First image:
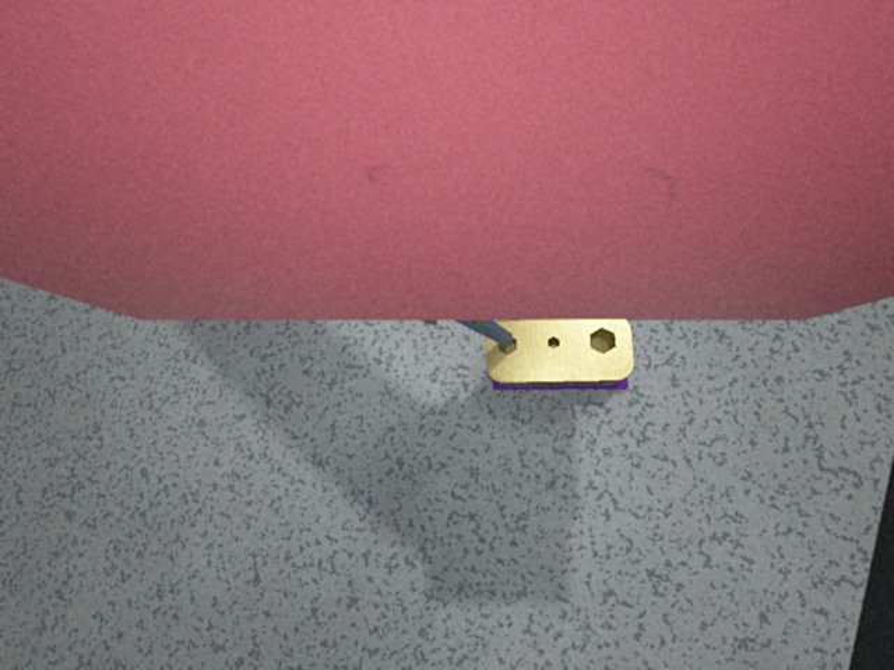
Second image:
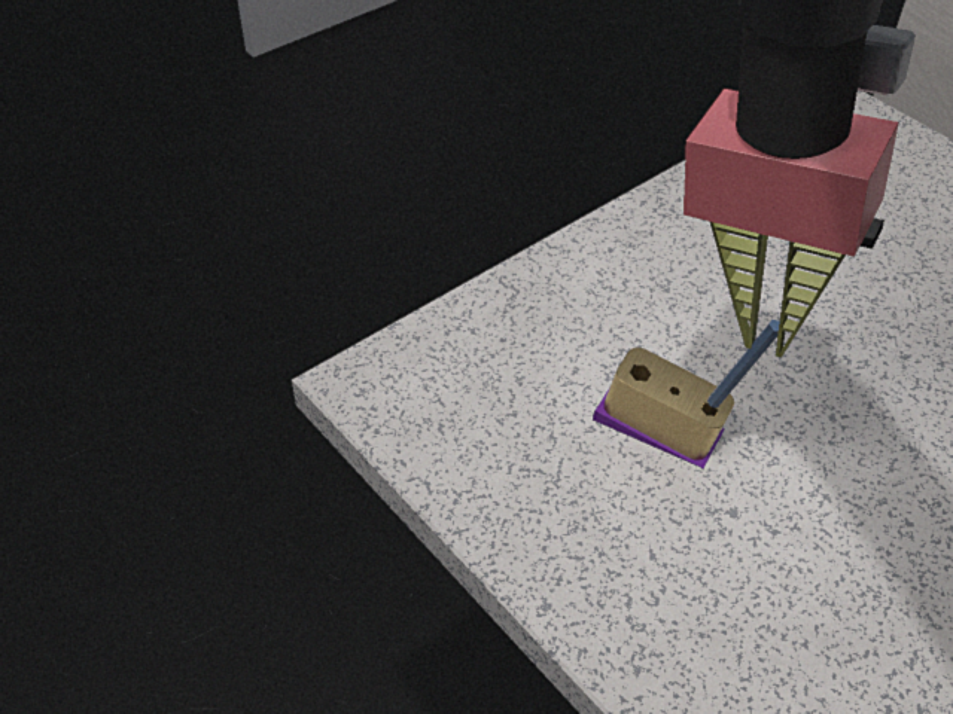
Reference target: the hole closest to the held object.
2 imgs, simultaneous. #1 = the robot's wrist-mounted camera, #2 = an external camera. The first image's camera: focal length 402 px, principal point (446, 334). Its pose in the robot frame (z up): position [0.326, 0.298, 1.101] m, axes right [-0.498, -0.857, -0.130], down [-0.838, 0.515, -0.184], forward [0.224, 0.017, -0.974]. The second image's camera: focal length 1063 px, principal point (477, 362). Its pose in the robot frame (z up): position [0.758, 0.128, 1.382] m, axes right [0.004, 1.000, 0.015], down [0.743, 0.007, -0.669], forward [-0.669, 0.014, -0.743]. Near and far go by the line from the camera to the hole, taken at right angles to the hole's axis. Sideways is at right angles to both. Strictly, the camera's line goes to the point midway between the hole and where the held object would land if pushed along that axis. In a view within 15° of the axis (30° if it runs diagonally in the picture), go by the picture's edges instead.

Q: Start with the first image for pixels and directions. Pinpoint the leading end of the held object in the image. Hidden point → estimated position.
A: (505, 338)
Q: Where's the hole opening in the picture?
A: (507, 344)
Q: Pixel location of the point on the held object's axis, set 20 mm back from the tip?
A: (493, 331)
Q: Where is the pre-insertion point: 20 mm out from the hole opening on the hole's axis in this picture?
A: (502, 338)
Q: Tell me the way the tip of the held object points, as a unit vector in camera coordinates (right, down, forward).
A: [0.39, 0.16, 0.91]
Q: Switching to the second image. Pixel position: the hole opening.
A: (709, 409)
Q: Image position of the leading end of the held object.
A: (713, 401)
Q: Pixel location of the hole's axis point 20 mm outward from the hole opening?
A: (720, 389)
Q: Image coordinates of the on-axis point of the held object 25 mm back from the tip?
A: (732, 379)
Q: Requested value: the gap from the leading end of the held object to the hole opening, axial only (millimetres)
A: 9.6
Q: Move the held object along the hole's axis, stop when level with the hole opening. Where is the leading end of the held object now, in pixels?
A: (708, 411)
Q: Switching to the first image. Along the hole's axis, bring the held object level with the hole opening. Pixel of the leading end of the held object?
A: (507, 341)
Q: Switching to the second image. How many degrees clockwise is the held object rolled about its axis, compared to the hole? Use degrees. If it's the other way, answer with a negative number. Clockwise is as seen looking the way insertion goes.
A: 0
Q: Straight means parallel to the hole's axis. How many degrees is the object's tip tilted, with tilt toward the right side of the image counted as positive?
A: -8°
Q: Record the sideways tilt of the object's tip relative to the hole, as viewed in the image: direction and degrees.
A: Left, 8°
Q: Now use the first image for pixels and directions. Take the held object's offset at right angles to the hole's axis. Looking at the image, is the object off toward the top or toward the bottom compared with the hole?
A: It's off toward the top of the image.
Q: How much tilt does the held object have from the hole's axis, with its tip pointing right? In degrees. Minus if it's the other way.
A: +8
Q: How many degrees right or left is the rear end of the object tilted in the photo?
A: 8° left.
